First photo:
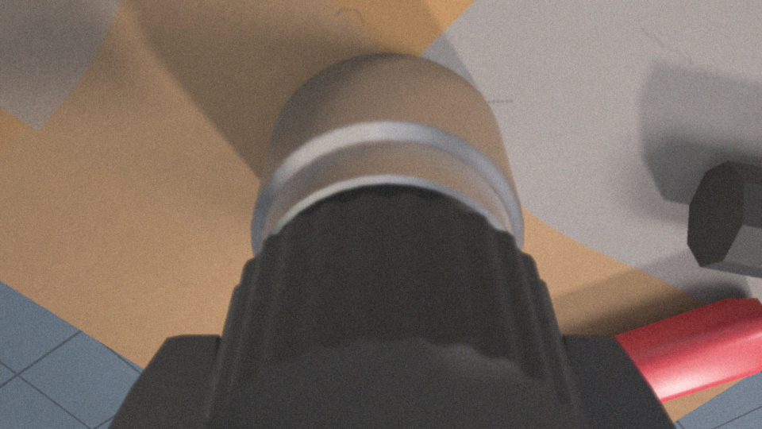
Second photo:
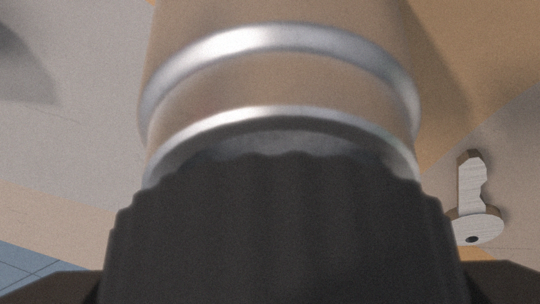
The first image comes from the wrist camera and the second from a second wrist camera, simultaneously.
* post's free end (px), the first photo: x=388, y=294
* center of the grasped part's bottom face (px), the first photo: x=390, y=330
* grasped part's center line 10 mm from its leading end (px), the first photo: x=391, y=377
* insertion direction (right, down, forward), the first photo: [0.00, -0.53, 0.85]
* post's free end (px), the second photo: x=281, y=203
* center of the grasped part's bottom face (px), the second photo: x=280, y=254
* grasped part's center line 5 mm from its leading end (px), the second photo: x=281, y=287
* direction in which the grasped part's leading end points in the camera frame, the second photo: [-0.01, -0.78, 0.63]
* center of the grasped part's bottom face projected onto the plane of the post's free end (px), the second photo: x=279, y=203
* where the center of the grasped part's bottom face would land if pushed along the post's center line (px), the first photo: x=389, y=294
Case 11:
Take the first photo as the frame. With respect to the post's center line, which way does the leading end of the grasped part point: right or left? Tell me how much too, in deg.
0°
